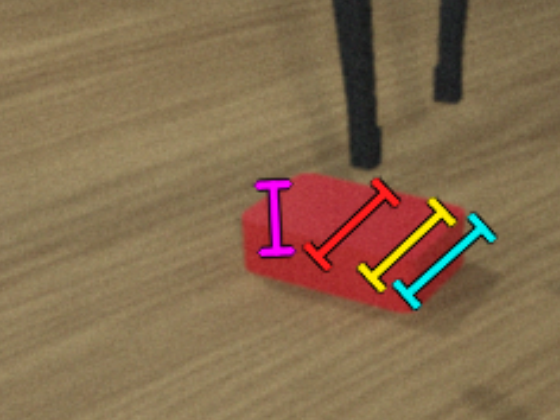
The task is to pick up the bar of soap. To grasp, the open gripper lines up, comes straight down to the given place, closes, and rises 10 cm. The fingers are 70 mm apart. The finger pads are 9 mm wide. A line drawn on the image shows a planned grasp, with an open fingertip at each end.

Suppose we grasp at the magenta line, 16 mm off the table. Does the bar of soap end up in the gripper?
No
